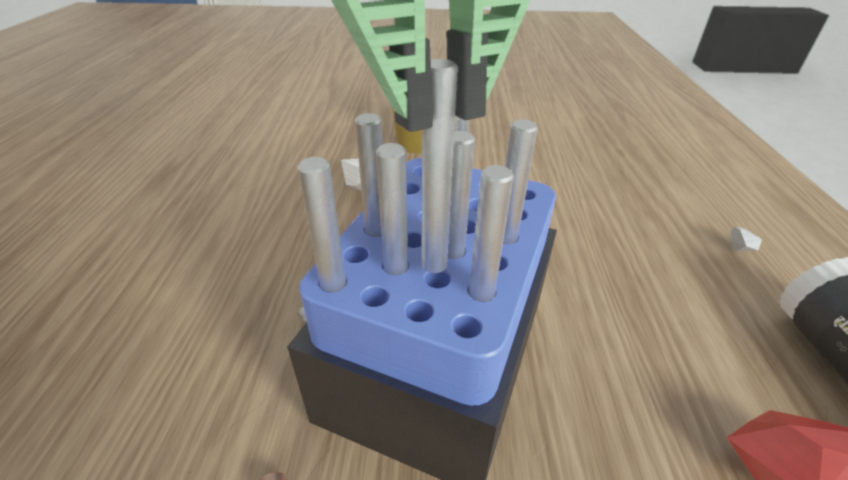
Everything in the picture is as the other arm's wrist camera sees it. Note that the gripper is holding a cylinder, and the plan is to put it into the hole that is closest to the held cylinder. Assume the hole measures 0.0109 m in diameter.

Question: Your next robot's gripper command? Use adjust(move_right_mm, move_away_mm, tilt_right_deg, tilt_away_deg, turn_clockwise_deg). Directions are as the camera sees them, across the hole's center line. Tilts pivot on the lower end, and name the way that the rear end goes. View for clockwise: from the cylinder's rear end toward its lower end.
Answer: adjust(1.5, -1.5, 0, 0, 0)
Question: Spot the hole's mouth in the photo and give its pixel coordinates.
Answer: (437, 278)
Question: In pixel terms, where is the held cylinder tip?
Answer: (434, 265)
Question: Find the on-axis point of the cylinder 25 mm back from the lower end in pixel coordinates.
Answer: (435, 216)
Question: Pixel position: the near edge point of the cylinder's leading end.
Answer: (433, 273)
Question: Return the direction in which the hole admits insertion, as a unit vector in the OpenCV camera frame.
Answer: [-0.01, 0.77, 0.64]
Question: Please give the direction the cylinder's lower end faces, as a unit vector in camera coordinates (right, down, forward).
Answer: [-0.01, 0.77, 0.63]
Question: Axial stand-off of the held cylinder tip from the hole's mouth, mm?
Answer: 5.6 mm
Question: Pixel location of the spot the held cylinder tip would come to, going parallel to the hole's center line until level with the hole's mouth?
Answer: (433, 275)
